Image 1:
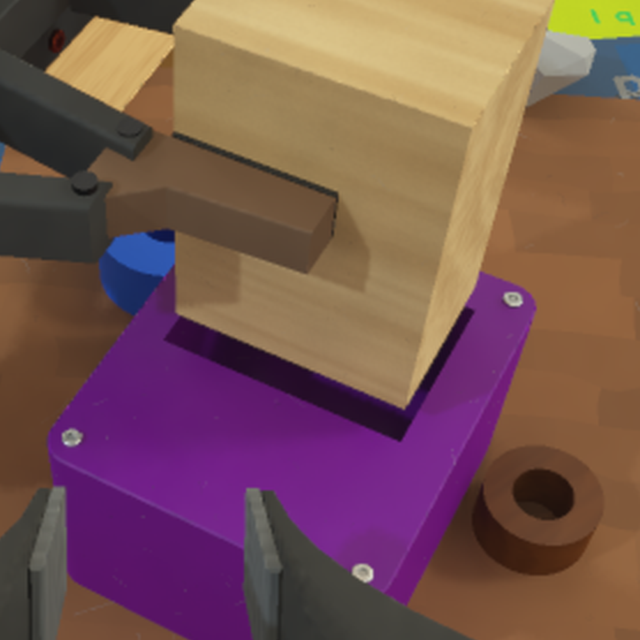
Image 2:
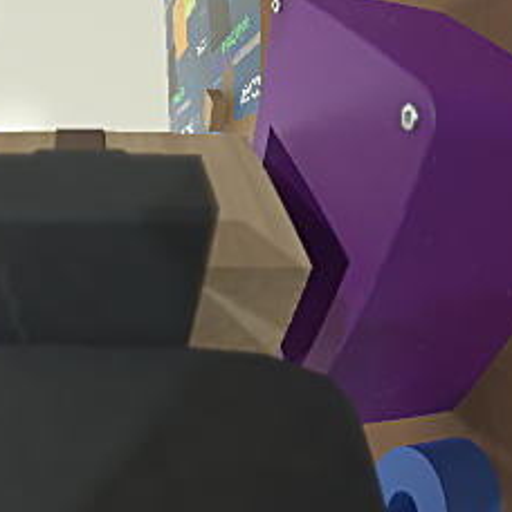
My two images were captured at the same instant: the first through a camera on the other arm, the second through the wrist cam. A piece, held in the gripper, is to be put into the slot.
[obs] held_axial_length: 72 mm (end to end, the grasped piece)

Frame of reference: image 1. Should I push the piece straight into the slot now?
Yes. It's lined up and straight, so push it straight in.
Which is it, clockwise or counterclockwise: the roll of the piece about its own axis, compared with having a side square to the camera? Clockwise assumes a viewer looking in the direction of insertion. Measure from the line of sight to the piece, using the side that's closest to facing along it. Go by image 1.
clockwise
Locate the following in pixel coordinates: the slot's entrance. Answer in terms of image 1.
(319, 325)
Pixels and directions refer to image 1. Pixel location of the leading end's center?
(325, 300)
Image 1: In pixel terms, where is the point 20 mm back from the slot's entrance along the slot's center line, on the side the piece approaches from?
(328, 260)
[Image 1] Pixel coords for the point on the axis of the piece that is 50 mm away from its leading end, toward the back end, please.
(351, 113)
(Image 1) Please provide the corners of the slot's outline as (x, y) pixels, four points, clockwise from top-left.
(248, 221), (475, 310), (400, 442), (162, 340)
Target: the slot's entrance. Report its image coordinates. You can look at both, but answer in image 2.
(285, 248)
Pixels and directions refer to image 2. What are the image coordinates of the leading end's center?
(258, 251)
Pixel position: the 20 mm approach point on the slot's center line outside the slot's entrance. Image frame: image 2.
(209, 247)
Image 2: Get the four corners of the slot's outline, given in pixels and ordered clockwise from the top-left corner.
(270, 124), (350, 261), (291, 386), (244, 239)
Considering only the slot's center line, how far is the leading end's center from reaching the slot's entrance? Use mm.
6.8 mm
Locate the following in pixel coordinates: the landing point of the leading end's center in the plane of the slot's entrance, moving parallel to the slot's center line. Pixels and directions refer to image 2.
(284, 251)
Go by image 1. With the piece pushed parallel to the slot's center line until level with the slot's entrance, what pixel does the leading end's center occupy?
(322, 321)
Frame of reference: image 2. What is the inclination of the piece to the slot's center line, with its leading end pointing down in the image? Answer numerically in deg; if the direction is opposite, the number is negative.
0
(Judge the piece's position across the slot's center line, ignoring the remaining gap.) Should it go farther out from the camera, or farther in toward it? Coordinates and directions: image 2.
Farther in toward the camera, 0.9 mm.
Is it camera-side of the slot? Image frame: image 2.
No.
